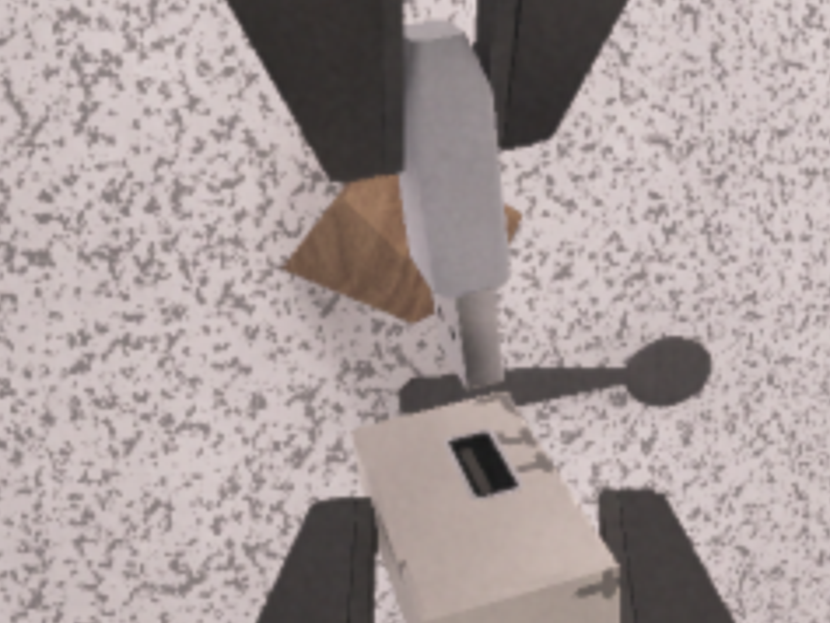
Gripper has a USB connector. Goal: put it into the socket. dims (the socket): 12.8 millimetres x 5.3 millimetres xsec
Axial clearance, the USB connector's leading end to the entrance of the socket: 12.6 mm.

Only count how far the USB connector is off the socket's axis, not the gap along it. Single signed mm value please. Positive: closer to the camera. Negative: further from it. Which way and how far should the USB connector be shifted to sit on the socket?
2.8

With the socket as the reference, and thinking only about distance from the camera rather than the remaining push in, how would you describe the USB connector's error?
Further from the camera than the target

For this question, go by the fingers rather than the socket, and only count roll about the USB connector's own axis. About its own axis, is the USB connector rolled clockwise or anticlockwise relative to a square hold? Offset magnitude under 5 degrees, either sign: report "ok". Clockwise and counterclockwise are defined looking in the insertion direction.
ok

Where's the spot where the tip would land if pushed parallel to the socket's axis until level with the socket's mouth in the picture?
[481, 450]

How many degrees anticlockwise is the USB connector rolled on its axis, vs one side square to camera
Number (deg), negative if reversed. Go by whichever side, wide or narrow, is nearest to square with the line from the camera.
13

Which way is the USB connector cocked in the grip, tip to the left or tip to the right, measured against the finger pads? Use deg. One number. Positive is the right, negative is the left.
0

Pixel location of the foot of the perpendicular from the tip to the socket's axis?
[471, 374]

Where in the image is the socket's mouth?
[482, 463]

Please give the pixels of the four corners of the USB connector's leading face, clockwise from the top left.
[439, 343], [474, 335], [505, 381], [466, 391]

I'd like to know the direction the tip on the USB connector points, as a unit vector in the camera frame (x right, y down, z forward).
[0.10, 0.83, 0.55]
